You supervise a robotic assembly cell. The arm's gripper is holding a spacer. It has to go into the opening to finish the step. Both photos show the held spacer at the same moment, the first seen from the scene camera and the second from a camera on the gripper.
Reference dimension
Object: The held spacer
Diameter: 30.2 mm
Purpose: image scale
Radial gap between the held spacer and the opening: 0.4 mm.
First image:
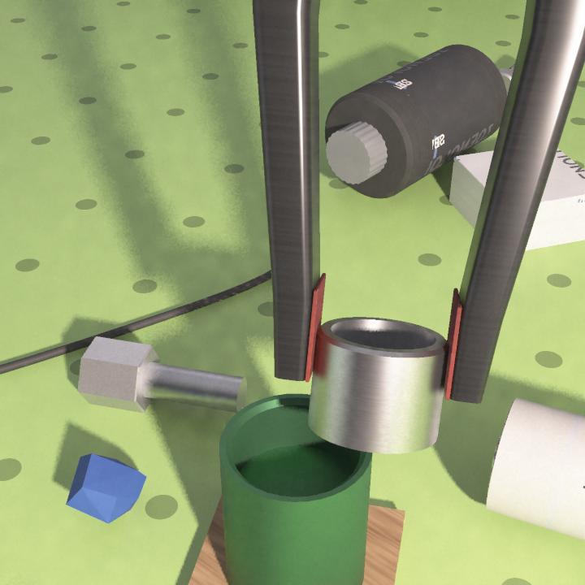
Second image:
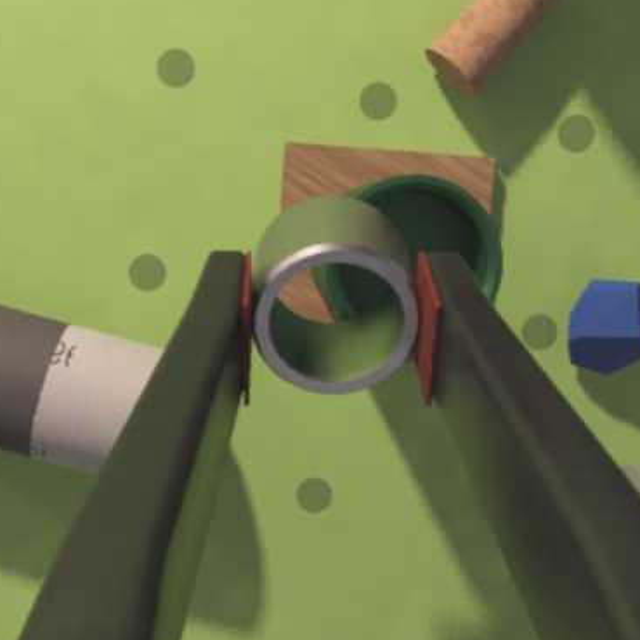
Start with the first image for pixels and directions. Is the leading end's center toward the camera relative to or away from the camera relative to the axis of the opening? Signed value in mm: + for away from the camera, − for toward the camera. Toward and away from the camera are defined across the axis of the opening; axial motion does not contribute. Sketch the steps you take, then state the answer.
Leading end at (372, 427), opening at (296, 444)
Gap along the axis ≈ 7.5 mm
Pushed straight in, it lands at (370, 450)
Its miss has a component of 3.4 px toward the camera
Scale that way ≈ 2.97 px/mm
Offset = 3.4 / 2.97 = 1.1 mm
Final answer: -1.1
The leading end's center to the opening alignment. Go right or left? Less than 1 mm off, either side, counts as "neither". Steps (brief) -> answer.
Leading end at (372, 427), opening at (296, 444)
Gap along the axis ≈ 7.5 mm
Pushed straight in, it lands at (370, 450)
Its miss has a component of 75.0 px right
Scale that way ≈ 4.21 px/mm
Offset = 75.0 / 4.21 = 17.8 mm
Final answer: left
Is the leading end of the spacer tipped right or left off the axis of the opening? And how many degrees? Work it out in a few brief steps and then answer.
Leading end at (372, 427)
20 mm back along its center line: (381, 345)
If it were straight, that would be at (376, 360)
The difference has a component of 5.9 px right
At about 4.48 px/mm, that's 5.9 / 4.48 = 1.3 mm
Its rear end leans asin(1.3 / 20) = 4° that way, so its leading end points left
Final answer: 4 degrees left
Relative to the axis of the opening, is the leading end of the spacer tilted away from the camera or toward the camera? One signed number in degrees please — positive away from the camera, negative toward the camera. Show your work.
If it were straight, the spacer would be seen about 47° from end-on
It's seen about 69° from end-on
Its rear end leans 69 - 47 = 22° away from the camera, so its leading end points toward the camera
Final answer: -22
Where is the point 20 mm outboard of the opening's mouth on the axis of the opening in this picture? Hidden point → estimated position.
(296, 379)
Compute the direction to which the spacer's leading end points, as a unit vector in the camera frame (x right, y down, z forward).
[-0.09, 0.97, 0.23]
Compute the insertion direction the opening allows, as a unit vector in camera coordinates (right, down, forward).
[0.00, 0.82, 0.57]
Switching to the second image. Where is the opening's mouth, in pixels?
(414, 265)
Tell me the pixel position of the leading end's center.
(330, 268)
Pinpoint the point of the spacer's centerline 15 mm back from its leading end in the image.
(334, 304)
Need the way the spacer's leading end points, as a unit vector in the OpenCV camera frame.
[0.00, -0.48, 0.88]
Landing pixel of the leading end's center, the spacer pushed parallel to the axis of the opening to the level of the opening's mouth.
(327, 266)
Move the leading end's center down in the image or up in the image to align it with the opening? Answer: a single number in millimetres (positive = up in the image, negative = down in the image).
0.3
